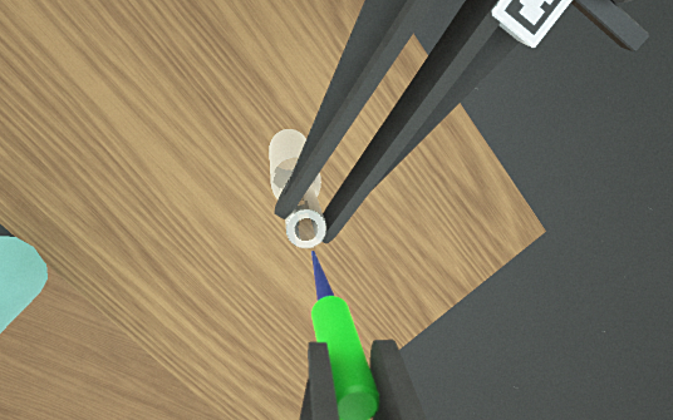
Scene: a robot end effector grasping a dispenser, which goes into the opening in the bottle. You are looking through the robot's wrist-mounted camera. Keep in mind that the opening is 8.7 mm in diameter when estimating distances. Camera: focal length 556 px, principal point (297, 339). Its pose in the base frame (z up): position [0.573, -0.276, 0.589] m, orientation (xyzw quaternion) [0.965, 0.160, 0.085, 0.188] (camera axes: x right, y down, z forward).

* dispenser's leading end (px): (313, 252)
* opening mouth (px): (306, 229)
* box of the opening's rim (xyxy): [294, 218, 317, 240]
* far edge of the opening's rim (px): (308, 240)
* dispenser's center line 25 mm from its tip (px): (321, 282)
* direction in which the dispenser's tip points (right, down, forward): [-0.08, -0.52, 0.85]
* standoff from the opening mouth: 11.5 mm
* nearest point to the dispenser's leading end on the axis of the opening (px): (308, 239)
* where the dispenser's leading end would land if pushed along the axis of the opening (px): (310, 241)
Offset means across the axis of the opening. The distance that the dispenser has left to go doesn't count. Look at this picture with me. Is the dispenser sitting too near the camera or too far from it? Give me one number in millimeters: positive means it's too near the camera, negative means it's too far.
-4.9 mm
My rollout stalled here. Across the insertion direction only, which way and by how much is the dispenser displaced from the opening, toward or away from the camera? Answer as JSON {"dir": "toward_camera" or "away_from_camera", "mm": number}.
{"dir": "away_from_camera", "mm": 4.9}
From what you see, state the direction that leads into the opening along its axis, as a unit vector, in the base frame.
[0.01, 0.11, -0.99]
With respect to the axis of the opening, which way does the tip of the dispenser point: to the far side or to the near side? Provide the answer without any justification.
near side
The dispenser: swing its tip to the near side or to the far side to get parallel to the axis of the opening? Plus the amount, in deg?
2.8° to the far side
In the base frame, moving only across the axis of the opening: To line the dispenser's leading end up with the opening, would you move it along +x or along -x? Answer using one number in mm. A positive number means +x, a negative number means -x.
-3.2
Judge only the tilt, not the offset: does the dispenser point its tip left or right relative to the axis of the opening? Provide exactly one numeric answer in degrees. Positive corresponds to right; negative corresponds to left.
-1.2
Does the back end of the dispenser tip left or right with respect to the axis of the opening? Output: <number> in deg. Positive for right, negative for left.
1.2
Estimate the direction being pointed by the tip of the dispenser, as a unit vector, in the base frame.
[-0.03, 0.14, -0.99]
